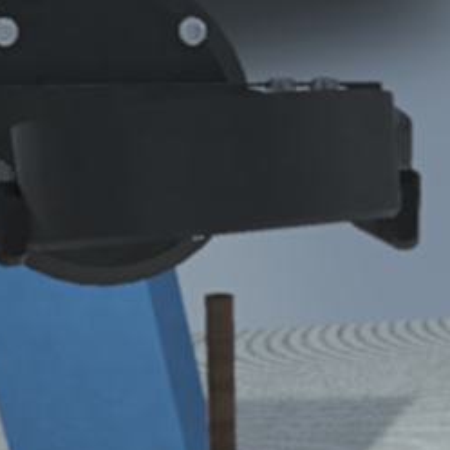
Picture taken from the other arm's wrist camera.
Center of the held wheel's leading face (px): (216, 232)
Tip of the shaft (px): (219, 295)
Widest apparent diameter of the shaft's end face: 30 px
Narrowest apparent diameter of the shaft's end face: 6 px
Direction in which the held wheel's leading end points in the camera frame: [0.09, 0.97, 0.21]
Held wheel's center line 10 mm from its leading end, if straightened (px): (214, 140)
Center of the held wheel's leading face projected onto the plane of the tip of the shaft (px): (217, 294)

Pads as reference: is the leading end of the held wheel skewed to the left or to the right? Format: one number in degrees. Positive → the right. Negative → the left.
+3

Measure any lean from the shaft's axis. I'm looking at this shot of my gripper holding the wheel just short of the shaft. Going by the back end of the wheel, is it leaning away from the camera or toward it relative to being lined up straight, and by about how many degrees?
Away from the camera, 8°

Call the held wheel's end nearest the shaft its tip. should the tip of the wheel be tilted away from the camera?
yes

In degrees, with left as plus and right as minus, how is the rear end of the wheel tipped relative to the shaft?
+5°

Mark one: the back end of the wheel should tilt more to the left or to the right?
right
